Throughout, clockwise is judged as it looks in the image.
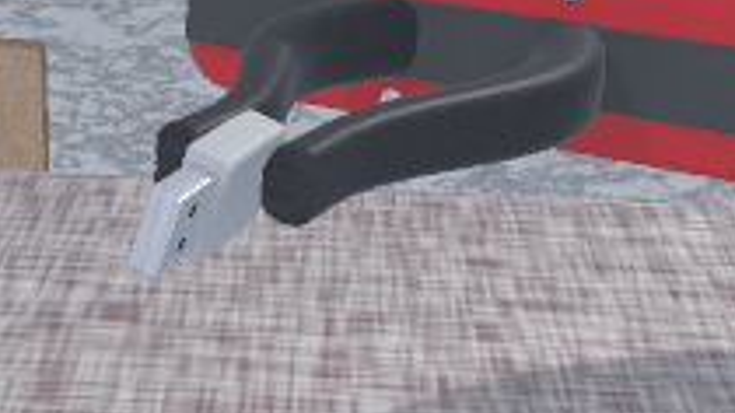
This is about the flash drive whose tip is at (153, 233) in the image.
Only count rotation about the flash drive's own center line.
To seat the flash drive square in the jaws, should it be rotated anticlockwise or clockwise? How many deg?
16° anticlockwise
